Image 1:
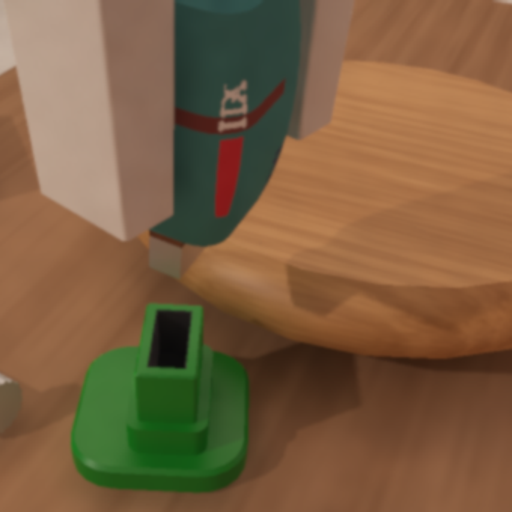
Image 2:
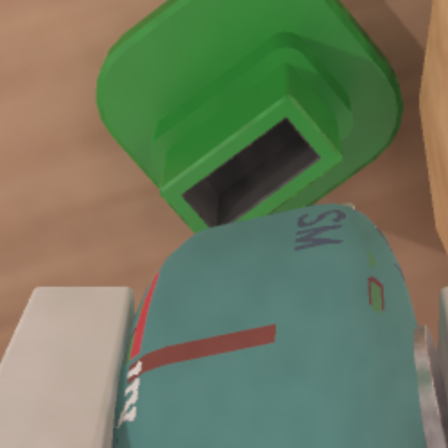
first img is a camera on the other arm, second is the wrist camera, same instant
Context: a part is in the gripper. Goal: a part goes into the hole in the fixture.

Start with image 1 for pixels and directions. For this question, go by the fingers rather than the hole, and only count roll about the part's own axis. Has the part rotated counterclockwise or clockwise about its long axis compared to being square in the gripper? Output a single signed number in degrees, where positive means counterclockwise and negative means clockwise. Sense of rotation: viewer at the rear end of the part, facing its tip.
+15

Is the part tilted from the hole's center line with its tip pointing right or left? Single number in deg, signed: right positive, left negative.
-3

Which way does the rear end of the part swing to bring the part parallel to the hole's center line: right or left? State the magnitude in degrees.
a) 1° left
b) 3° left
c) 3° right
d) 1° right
b

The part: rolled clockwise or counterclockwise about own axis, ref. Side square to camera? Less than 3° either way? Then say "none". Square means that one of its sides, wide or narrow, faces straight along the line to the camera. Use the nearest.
Clockwise

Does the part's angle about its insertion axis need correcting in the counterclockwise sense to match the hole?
Yes.

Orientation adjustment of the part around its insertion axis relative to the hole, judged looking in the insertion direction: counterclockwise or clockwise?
counterclockwise

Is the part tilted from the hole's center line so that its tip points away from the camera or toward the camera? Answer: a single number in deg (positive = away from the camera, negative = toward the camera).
+6

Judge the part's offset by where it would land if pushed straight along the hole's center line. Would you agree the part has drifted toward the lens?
No

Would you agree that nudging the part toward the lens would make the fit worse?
No
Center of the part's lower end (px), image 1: [185, 249]
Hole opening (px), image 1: [170, 337]
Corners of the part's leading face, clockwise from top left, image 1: [190, 221], [218, 232], [179, 279], [150, 267]
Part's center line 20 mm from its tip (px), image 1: [192, 144]
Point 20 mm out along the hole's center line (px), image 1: [169, 242]
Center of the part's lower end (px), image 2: [291, 237]
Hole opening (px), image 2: [250, 176]
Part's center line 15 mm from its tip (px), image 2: [288, 326]
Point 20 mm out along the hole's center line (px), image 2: [249, 258]
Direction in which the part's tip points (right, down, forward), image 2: [0.02, -0.37, 0.93]
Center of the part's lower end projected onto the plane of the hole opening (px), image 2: [288, 172]
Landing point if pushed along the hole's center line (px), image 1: [185, 325]
